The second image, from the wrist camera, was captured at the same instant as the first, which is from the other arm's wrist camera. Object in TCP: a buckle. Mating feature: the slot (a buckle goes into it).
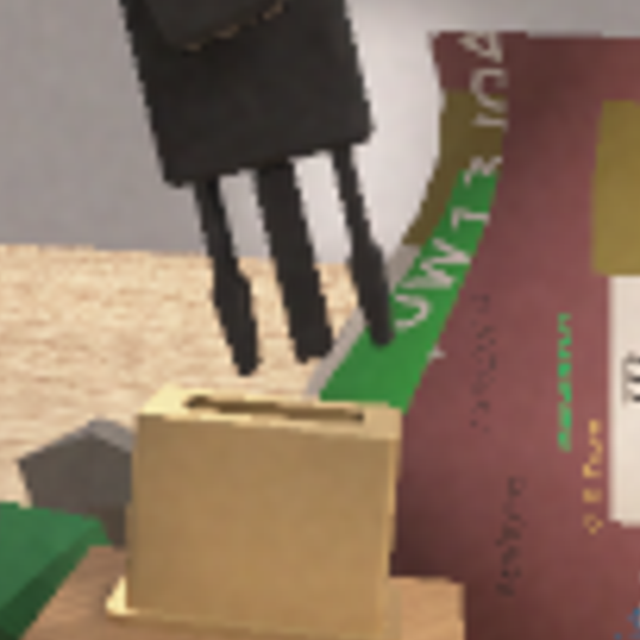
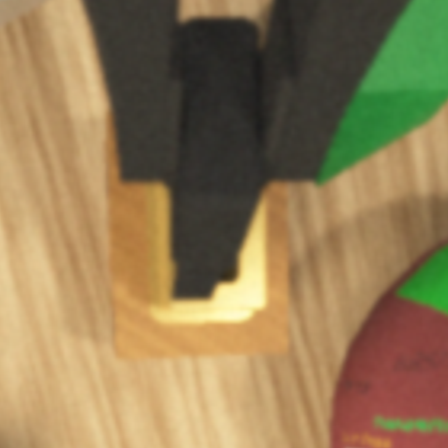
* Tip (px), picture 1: (316, 355)
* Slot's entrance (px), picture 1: (273, 410)
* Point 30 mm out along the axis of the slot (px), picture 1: (292, 151)
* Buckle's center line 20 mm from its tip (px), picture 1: (275, 181)
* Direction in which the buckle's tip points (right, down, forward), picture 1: [0.23, 0.96, 0.13]
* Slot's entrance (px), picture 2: (216, 223)
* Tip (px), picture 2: (191, 250)
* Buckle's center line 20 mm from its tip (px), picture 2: (202, 198)
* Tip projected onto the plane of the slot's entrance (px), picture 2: (187, 253)
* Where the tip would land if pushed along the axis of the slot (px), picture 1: (311, 423)

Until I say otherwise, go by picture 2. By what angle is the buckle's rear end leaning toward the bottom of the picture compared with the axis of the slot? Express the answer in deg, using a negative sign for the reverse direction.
-17

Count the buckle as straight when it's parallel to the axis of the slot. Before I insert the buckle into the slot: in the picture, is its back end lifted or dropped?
Lifted

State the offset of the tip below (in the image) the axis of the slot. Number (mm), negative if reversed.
5.1

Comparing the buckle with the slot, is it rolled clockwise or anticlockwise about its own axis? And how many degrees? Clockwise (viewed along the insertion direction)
Clockwise, 2°

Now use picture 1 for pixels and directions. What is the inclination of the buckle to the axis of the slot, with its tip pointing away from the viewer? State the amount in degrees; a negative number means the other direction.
0
